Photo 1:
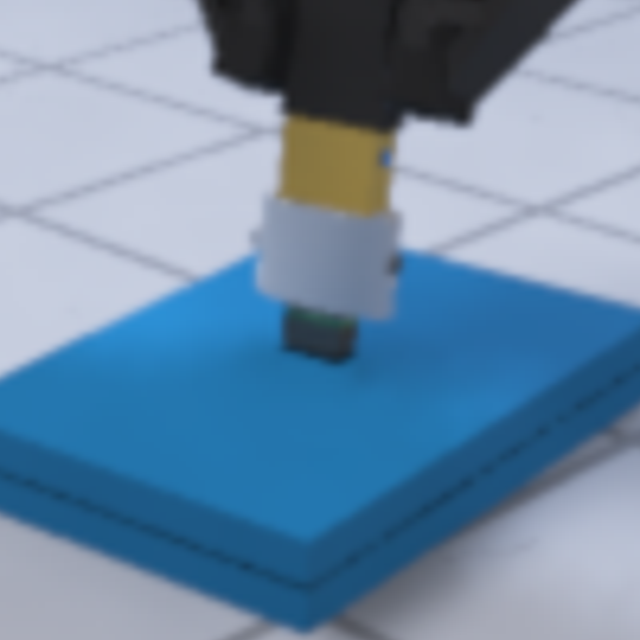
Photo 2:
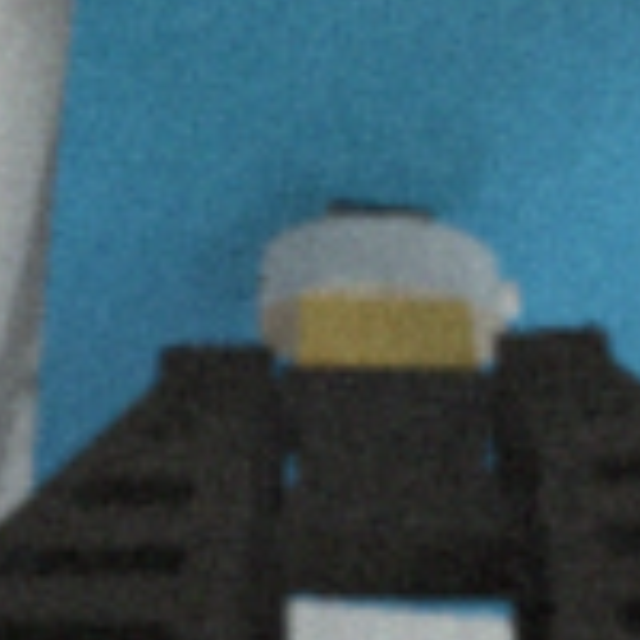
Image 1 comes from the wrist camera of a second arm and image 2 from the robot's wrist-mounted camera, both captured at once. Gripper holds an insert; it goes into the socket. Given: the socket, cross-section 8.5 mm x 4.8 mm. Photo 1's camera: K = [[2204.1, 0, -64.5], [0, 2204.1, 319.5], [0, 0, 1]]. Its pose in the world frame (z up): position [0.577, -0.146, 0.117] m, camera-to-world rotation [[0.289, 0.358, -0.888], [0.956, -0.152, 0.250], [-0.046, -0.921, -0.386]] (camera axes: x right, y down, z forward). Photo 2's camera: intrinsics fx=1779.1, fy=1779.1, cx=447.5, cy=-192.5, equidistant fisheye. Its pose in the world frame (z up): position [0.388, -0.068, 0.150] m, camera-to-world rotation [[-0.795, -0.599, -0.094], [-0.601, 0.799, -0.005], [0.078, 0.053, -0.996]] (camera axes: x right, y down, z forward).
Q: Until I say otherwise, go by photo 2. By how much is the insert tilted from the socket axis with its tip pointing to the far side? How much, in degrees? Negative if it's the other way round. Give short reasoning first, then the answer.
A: Tip at (378, 233)
30 mm back along its center line: (388, 416)
If it were straight, that would be at (397, 365)
The difference has a component of 51.3 px to the far side
At about 14.14 px/mm, that's 51.3 / 14.14 = 3.6 mm
Its back end leans asin(3.6 / 30) = 7° that way, so its tip points to the near side
Final answer: -7
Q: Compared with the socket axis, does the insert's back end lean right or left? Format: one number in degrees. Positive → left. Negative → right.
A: 2
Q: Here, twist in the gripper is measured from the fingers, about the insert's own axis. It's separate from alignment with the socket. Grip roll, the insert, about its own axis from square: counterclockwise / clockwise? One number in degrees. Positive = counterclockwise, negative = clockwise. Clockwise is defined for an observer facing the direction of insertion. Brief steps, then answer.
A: Across its tip, its midline runs from (329, 230) to (427, 235)
Square in the fingers, that would run from (329, 235) to (427, 230)
So it's rolled about 6° clockwise
Final answer: -6
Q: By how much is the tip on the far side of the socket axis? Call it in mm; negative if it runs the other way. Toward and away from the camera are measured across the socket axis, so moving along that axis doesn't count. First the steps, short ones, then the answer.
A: Photo 2: tip at (378, 233), socket at (376, 231)
Photo 1: tip at (317, 346), socket at (318, 350)
Let g be the gap along the axis, d the offset away from photo 2's camera, and s the offset to the right in photo 2
s ≈ 0.2 mm
In photo 2 it looks 0.2 mm out along the axis: 0.29 g + 0.96 d = 0.2
In photo 1 it looks 0.4 mm out along the axis: 0.92 g + 0.38 d + 0.13 s = 0.4
Solving: g = 0.4 mm, d = 0.1 mm
Final answer: 0.1
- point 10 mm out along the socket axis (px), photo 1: (320, 271)
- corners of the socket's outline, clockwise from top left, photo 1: (277, 347), (301, 335), (360, 352), (337, 365)
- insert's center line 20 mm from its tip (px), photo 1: (334, 183)
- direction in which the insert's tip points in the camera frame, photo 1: [-0.04, 0.95, 0.30]
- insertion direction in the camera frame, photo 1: [0.05, 0.92, 0.39]
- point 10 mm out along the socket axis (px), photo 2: (381, 268)
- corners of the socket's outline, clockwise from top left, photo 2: (327, 197), (432, 208), (424, 264), (320, 253)
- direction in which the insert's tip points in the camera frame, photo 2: [-0.06, -0.18, 0.98]
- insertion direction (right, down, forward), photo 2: [-0.08, -0.05, 1.00]
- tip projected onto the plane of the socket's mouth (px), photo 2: (378, 231)
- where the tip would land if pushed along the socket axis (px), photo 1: (317, 349)
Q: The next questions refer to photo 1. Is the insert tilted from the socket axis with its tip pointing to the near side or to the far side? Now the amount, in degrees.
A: 6 deg to the near side
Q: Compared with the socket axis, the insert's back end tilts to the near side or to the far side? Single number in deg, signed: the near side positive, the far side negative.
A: -6
